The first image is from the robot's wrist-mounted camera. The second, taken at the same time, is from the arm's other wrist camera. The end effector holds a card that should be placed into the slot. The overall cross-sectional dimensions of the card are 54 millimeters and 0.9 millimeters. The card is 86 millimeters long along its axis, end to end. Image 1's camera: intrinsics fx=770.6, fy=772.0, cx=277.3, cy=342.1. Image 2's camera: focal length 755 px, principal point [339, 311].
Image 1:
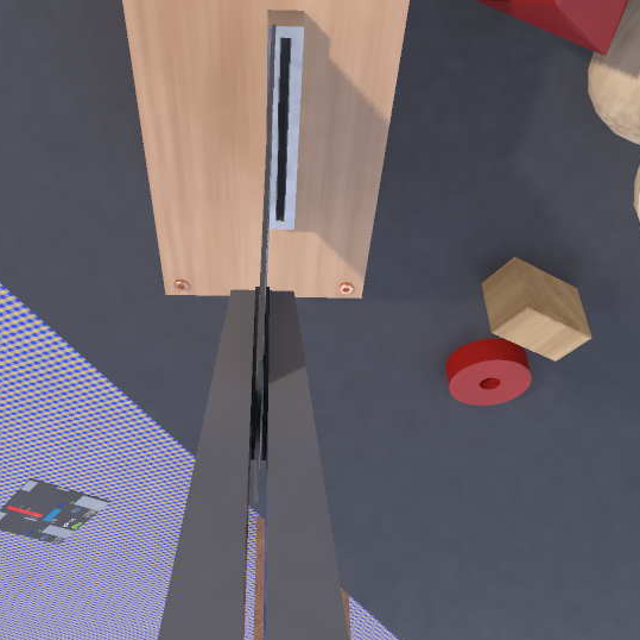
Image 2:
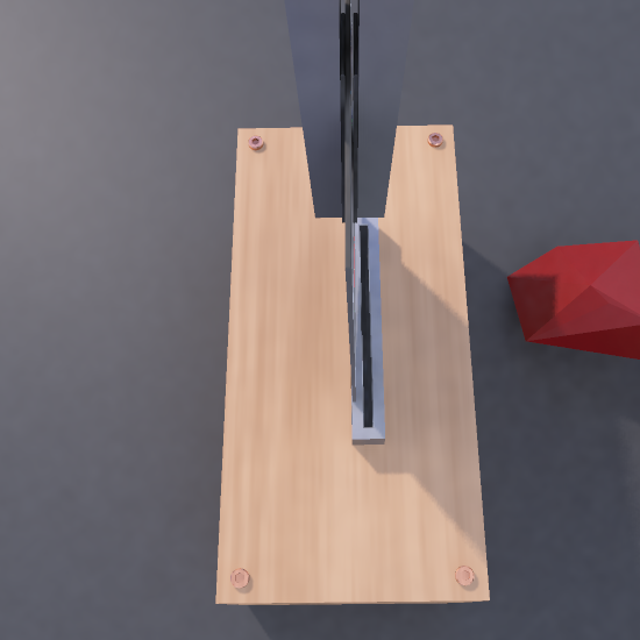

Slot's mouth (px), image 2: [365, 320]
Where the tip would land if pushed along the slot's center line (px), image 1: [270, 121]
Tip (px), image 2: [354, 298]
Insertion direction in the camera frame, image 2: [0.01, 0.37, 0.93]
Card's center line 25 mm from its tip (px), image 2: [352, 260]
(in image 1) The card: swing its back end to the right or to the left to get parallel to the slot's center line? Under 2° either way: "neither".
neither
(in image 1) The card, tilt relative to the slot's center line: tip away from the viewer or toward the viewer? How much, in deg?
2° toward
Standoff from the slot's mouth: 1.3 mm
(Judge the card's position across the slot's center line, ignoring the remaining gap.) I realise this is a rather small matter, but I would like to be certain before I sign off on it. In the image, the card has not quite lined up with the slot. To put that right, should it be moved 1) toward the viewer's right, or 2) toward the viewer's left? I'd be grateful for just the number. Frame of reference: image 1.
1
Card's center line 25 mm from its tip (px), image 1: [267, 198]
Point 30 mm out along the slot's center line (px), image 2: [368, 271]
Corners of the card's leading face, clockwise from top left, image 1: [271, 29], [275, 29], [270, 201], [266, 201]
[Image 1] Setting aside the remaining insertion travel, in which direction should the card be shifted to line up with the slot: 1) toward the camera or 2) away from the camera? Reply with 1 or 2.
2
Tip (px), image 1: [270, 125]
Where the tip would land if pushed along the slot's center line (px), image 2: [353, 300]
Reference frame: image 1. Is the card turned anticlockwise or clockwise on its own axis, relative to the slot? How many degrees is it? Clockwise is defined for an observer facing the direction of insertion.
1° clockwise
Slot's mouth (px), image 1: [282, 140]
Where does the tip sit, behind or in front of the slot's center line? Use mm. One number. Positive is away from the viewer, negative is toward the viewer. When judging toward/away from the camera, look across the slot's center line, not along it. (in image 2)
5.4
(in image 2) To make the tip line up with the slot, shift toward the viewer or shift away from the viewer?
Toward
